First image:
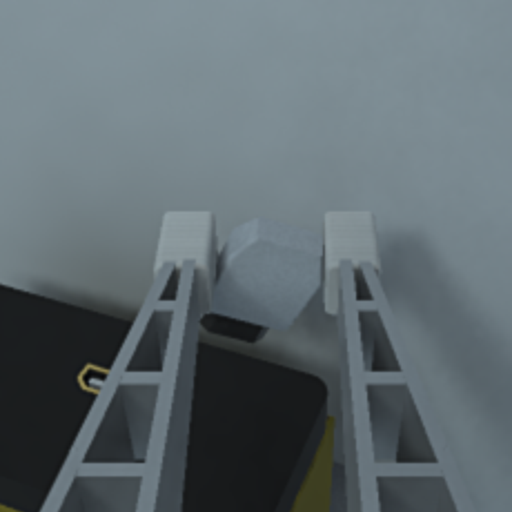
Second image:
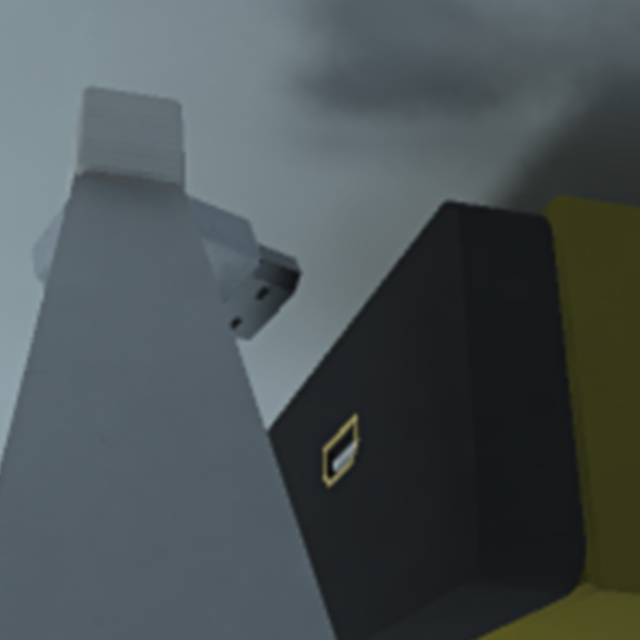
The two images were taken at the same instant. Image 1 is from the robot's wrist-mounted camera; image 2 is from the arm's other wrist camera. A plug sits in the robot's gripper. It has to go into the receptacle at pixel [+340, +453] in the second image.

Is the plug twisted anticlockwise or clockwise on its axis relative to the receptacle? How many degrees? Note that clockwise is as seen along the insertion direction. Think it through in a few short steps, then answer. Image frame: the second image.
Across its tip, its midline runs from (238, 338) to (302, 270)
Matched to the receptacle, that would run from (236, 322) to (305, 287)
So it's rolled about 21° anticlockwise
So: 21° anticlockwise

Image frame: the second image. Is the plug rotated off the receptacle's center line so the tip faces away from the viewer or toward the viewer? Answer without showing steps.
away

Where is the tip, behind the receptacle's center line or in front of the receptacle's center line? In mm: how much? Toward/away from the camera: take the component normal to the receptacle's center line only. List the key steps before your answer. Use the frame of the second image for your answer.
The second image: tip at (269, 305), receptacle at (340, 453)
The first image: tip at (230, 329), receptacle at (111, 384)
Let g be the gap along the axis, d the offset away from the second image's camera, and s the offset downward in the second image
s ≈ -19.2 mm
In the second image it looks 11.1 mm out along the axis: 0.96 g + 0.3 d + 0.02 s = 11.1
In the first image it looks 5.4 mm out along the axis: 0.68 g + 0.66 d - 0.33 s = 5.4
Solving: g = 18.3 mm, d = -20.3 mm
So: 20.3 mm in front
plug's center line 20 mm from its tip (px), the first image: (265, 275)
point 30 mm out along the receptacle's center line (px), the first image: (90, 285)
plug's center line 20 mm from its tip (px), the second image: (146, 260)
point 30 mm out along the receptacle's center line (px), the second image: (142, 428)
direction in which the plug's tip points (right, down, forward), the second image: [0.82, 0.29, 0.49]
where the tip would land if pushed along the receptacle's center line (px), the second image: (400, 324)
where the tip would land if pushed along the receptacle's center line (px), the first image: (234, 386)

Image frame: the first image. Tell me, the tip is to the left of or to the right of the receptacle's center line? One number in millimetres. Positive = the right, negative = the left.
+26.9

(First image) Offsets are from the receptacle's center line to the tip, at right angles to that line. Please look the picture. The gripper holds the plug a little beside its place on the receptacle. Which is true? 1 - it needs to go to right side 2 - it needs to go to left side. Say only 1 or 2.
2
